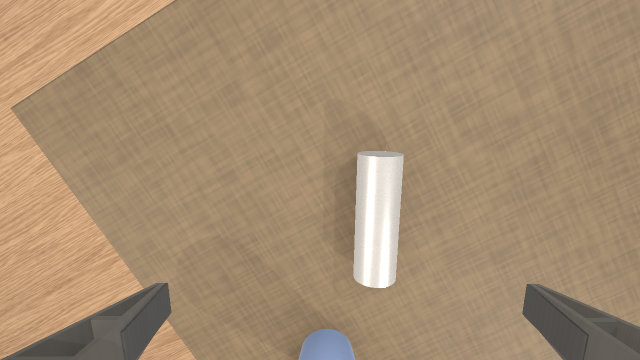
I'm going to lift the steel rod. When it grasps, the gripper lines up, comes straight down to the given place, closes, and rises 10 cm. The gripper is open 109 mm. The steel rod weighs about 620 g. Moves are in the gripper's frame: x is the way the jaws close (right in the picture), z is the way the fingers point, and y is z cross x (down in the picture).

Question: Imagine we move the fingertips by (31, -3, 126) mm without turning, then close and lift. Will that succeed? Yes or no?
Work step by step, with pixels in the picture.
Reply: Open fingertips: (299, 189) and (456, 188)
Their height above the table: 27 mm
Way in: clear.
The fingers overlap it by 5 mm from their tips.
They meet a corner or a slope.
That's too steep for friction to hold.
Answer: No

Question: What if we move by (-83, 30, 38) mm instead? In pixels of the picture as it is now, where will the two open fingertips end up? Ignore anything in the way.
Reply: (34, 308) and (274, 309)

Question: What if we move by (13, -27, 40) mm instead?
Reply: (238, 183) and (503, 183)

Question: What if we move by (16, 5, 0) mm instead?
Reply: (222, 313) and (573, 314)
